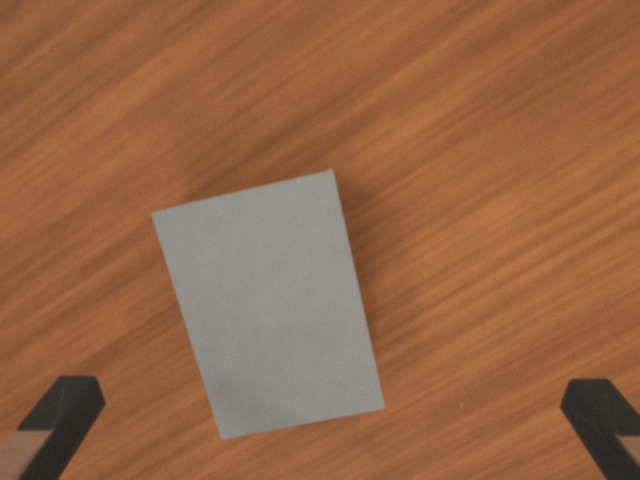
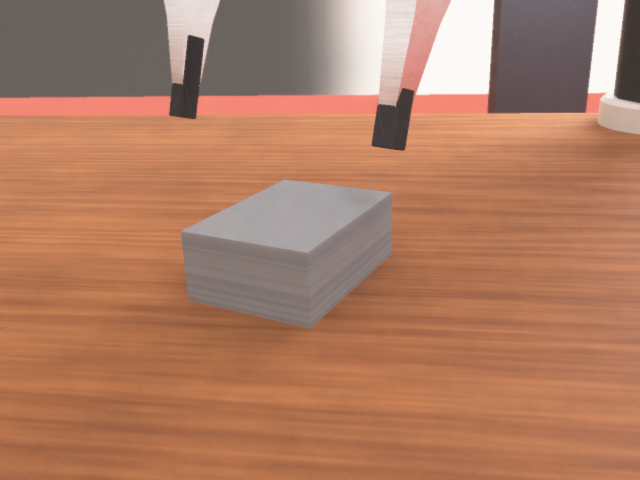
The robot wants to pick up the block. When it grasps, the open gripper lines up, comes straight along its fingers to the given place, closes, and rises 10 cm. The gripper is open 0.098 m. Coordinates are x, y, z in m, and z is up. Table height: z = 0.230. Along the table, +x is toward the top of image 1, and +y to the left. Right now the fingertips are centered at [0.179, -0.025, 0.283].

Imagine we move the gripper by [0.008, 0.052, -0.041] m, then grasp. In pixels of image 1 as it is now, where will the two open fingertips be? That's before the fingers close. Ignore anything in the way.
[12, 292] and [319, 292]

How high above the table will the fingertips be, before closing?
0.012 m

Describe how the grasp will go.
A finger hits the block on the way in.

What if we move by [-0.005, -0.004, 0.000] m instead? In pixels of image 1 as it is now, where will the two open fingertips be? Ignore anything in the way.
[125, 409] and [581, 413]

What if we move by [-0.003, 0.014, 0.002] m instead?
[32, 408] and [496, 412]

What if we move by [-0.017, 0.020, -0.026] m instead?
[94, 389] and [431, 392]
